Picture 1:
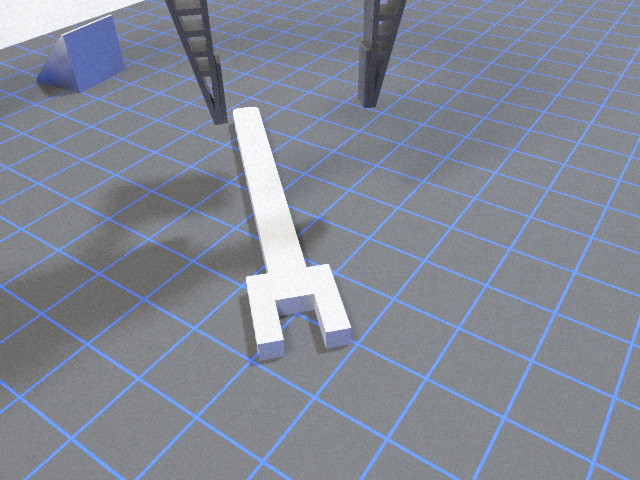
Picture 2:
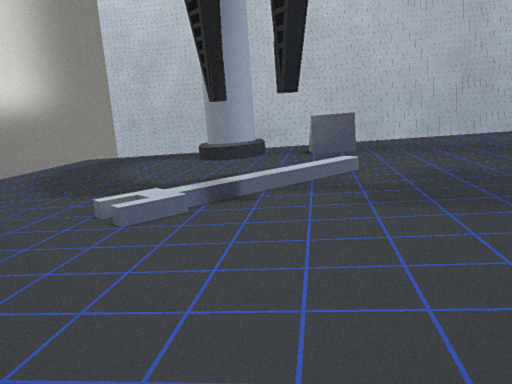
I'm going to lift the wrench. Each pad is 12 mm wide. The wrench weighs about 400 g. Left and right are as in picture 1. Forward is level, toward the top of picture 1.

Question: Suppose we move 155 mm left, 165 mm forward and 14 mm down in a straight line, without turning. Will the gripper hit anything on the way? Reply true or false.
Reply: false
